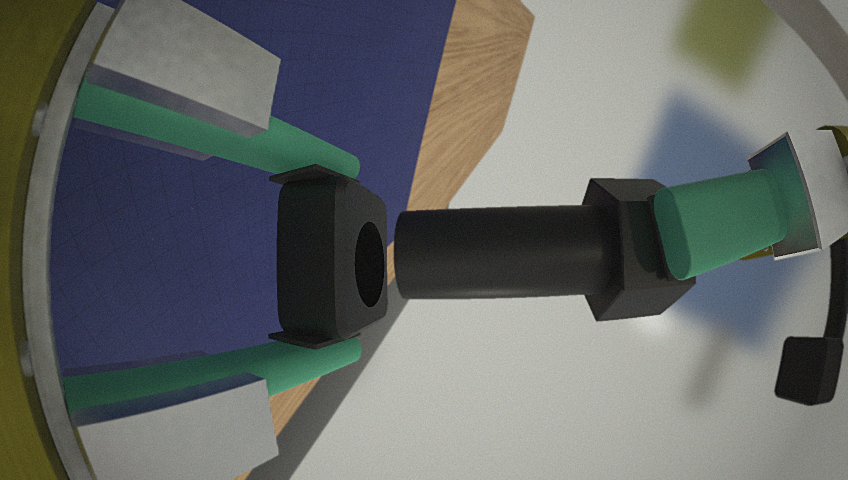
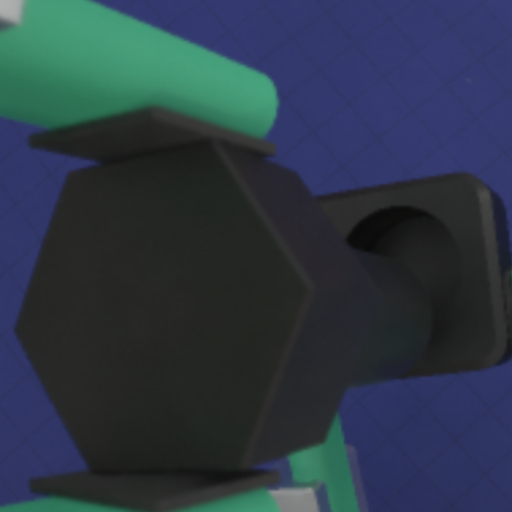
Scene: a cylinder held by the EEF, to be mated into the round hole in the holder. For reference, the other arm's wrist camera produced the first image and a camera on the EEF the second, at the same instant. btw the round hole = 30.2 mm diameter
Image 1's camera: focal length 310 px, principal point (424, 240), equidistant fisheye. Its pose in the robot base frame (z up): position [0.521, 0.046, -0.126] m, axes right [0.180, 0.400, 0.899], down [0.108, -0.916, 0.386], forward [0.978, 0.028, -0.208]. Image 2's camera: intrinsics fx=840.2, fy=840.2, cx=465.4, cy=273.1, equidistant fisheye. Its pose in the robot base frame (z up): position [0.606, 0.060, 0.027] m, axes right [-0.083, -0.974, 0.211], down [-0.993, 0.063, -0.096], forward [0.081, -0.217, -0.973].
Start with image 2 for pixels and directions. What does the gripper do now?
Move the cylinder 1.13 cm up in the image. Then slide it straight in.
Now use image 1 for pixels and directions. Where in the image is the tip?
(405, 255)
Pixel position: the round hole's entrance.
(371, 264)
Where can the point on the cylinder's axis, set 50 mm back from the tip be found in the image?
(569, 250)
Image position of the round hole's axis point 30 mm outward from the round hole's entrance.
(456, 263)
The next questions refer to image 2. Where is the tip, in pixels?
(370, 319)
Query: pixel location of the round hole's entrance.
(398, 271)
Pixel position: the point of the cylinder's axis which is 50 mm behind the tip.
(267, 316)
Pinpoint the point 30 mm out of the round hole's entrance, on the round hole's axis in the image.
(353, 261)
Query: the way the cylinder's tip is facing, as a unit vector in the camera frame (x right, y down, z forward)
[0.21, 0.06, 0.97]
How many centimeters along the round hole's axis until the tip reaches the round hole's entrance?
1.51 cm
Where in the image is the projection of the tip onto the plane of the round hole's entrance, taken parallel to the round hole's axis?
(392, 320)
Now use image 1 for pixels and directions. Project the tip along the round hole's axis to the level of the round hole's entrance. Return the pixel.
(359, 255)
